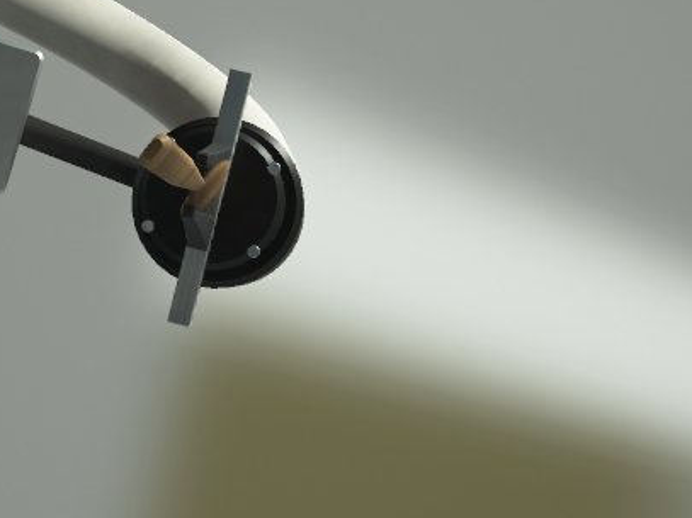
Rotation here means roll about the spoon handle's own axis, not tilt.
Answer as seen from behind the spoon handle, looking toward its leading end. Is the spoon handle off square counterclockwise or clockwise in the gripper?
Counterclockwise
